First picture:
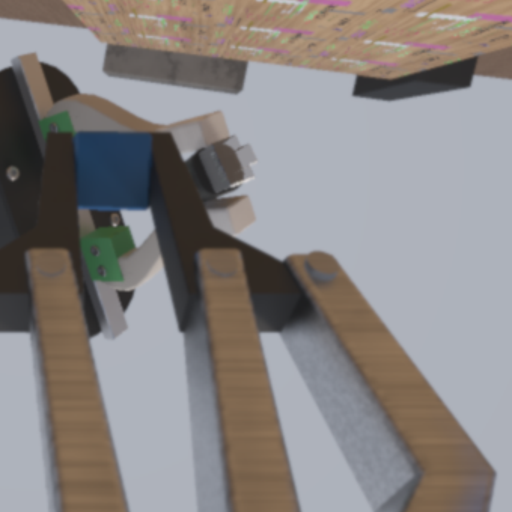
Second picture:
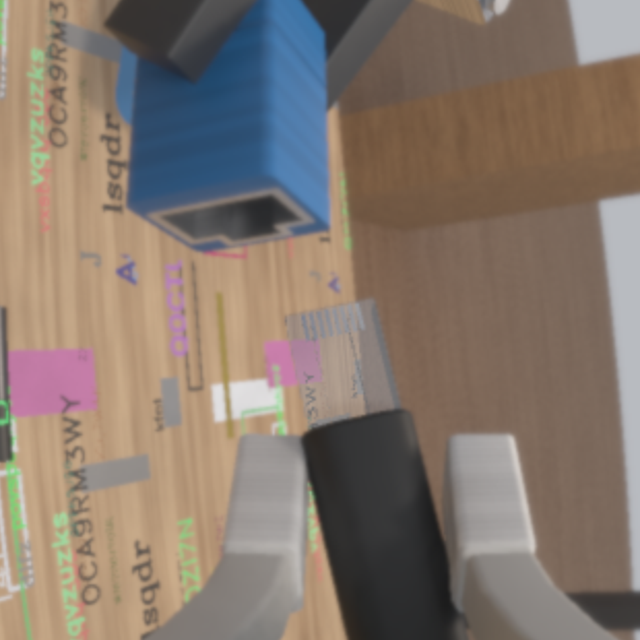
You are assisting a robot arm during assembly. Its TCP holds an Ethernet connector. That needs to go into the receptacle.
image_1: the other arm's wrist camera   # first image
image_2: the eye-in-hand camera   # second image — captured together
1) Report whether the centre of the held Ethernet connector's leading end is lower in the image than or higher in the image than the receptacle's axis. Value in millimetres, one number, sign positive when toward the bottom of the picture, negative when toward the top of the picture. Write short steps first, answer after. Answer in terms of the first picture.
Tip at [233, 160], receptacle at [102, 167]
Gap along the axis ≈ 1.2 mm
Pushed straight in, it lands at [234, 160]
Its miss has a component of 7.1 px toward the top of the picture
Scale that way ≈ 4.09 px/mm
Offset = 7.1 / 4.09 = 1.7 mm
Answer: -1.7
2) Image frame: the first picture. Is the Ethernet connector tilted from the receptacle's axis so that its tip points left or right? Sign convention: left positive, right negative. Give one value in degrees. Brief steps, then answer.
Tip at [233, 160]
30 mm back along its center line: [205, 176]
If it were straight, that would be at [199, 159]
The difference has a component of 5.5 px right
At about 3.32 px/mm, that's 5.5 / 3.32 = 1.7 mm
Its tail end leans asin(1.7 / 30) = 3° that way, so its tip points left
Answer: 3
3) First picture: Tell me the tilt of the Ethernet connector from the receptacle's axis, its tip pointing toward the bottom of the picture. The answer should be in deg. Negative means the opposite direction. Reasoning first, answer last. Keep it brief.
Tip at [233, 160]
30 mm back along its center line: [205, 176]
If it were straight, that would be at [199, 159]
The difference has a component of 17.2 px toward the bottom of the picture
At about 3.29 px/mm, that's 17.2 / 3.29 = 5.2 mm
Its tail end leans asin(5.2 / 30) = 10° that way, so its tip points toward the top of the picture
Answer: -10
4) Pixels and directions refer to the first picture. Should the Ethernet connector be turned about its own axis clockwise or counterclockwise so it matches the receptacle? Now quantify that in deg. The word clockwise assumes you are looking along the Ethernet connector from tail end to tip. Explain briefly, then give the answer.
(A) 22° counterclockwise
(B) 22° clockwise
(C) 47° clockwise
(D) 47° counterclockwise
Across its tip, its midline runs from [223, 138] to [243, 182]
Matched to the receptacle, that would run from [232, 137] to [233, 183]
So it's rolled about 22° clockwise
Answer: A
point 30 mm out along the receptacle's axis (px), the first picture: [94, 164]
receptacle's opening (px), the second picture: [231, 217]
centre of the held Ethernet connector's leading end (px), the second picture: [328, 312]
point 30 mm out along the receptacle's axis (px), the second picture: [233, 532]
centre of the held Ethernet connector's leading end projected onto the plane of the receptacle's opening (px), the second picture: [328, 304]
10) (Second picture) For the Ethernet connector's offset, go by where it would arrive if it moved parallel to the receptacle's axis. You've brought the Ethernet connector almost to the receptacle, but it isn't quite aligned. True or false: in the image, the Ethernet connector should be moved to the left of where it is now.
True
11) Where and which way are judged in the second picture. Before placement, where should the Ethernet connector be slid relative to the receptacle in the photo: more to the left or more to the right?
It should be slid more to the left.
